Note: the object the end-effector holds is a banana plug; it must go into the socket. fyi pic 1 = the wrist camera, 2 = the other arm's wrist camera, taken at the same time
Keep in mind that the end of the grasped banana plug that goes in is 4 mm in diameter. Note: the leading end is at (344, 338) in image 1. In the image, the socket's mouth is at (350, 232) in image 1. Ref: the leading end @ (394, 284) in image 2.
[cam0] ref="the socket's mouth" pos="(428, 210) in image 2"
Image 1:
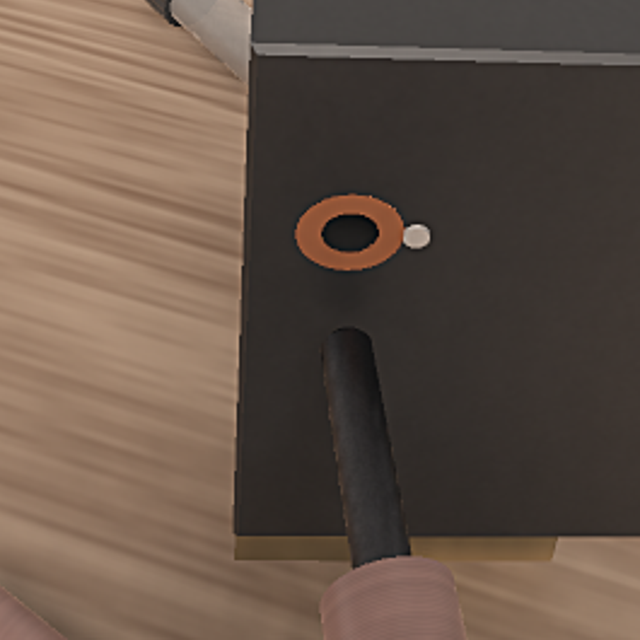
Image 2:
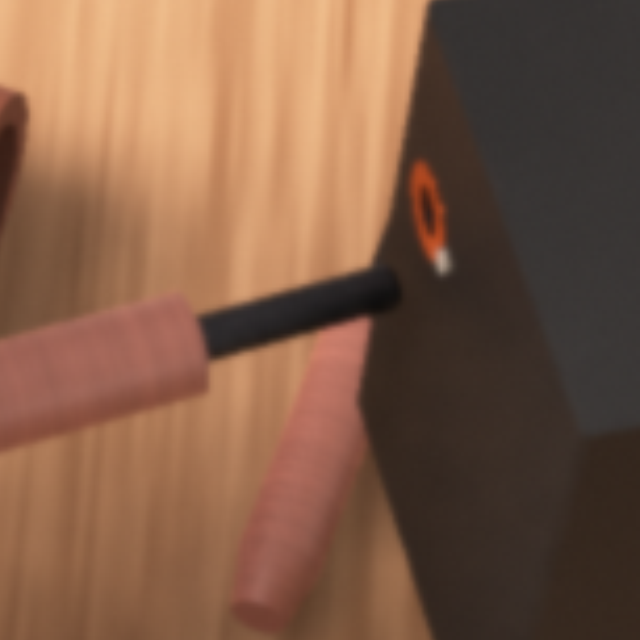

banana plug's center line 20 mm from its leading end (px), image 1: (393, 630)
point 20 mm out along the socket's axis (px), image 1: (361, 512)
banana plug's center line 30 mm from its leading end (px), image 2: (51, 381)
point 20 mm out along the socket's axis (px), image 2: (186, 250)
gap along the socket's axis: 1.8 mm
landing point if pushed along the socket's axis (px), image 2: (415, 281)
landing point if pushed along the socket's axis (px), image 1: (344, 318)

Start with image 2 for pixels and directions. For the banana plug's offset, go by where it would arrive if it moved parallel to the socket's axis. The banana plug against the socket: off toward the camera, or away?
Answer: away

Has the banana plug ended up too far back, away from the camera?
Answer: Yes

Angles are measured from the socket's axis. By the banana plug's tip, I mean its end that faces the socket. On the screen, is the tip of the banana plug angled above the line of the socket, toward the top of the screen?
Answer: Yes

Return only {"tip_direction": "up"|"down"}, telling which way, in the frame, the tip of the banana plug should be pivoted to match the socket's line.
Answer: {"tip_direction": "down"}

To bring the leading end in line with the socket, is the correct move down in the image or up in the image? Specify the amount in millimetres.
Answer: up, 5.4 mm

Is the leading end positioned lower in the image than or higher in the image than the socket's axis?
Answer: lower

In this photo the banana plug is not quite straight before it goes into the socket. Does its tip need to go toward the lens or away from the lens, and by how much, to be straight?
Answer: Toward the lens, 4°

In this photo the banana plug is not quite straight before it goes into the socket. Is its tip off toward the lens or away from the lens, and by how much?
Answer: Away from the lens, 4°
